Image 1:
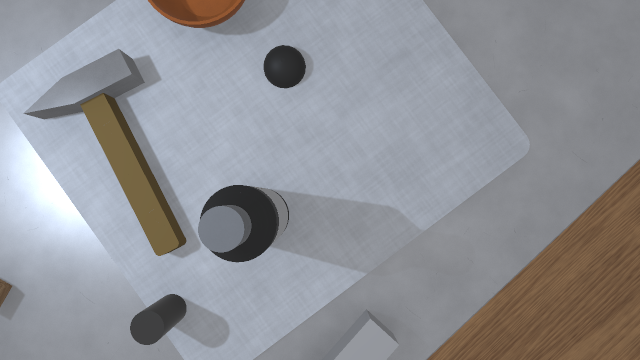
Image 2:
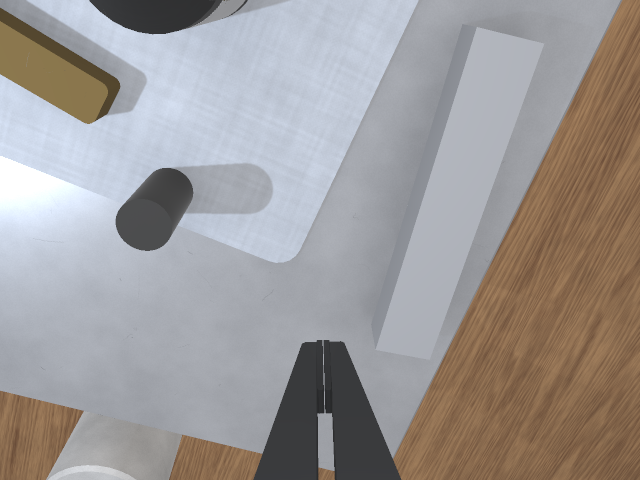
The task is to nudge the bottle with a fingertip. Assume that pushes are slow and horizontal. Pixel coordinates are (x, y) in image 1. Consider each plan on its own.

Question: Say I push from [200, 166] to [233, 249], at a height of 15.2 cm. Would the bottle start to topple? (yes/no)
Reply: yes

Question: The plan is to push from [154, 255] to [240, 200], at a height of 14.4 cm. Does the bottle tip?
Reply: Yes.
